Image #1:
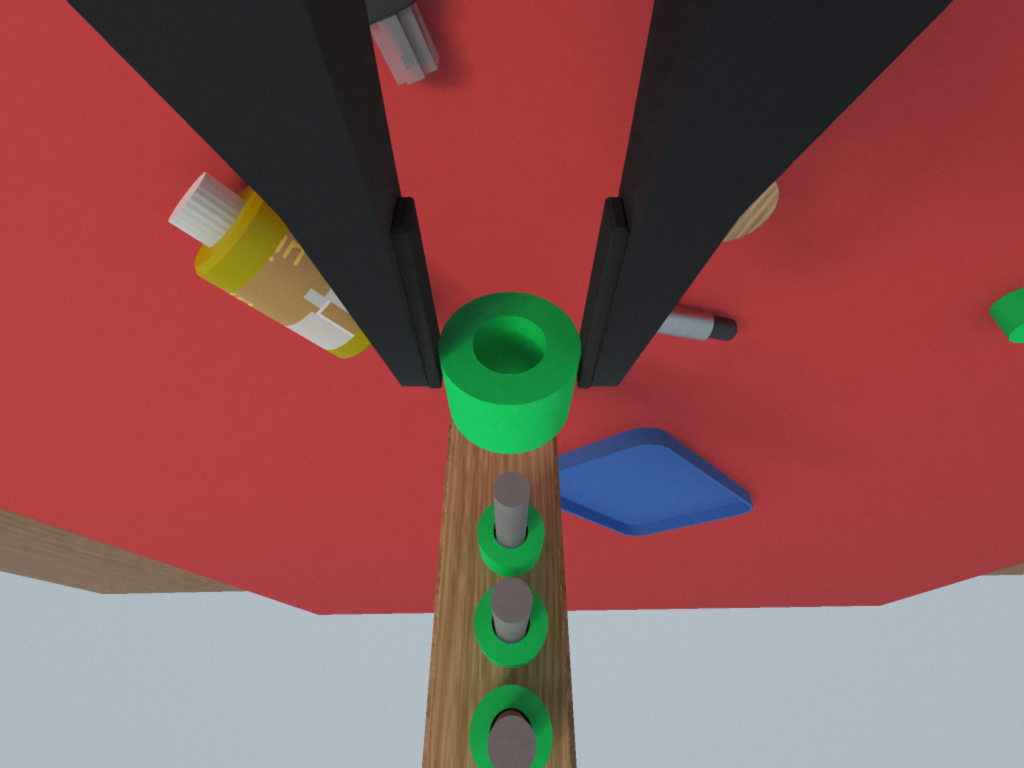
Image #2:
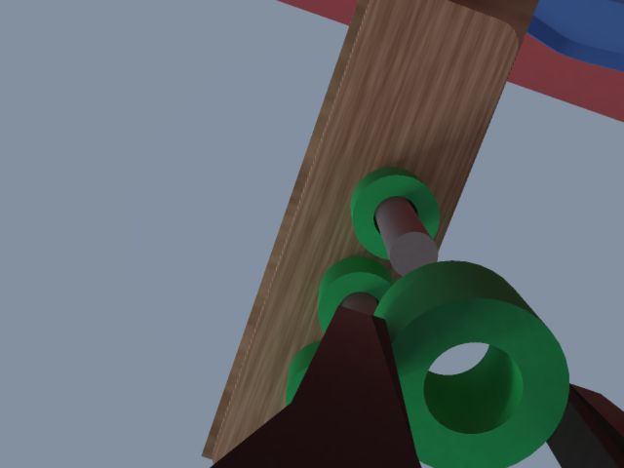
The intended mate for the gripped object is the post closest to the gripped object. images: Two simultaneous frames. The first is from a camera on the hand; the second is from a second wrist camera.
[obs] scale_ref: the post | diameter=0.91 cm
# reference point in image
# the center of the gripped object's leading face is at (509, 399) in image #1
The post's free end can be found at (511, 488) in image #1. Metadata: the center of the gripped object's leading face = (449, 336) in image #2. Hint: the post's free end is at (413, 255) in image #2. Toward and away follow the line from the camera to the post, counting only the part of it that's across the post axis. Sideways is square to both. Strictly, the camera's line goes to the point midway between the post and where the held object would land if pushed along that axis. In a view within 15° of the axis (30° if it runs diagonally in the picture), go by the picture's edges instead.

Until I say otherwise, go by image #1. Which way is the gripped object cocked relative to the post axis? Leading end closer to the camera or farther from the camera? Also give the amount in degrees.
0°
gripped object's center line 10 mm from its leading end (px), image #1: (509, 365)
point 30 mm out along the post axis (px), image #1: (512, 431)
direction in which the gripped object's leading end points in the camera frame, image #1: [0.00, 0.55, 0.83]
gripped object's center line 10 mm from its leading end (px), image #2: (463, 368)
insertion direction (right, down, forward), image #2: [0.02, -0.22, 0.97]
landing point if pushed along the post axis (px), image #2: (411, 255)
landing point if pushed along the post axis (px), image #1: (509, 489)
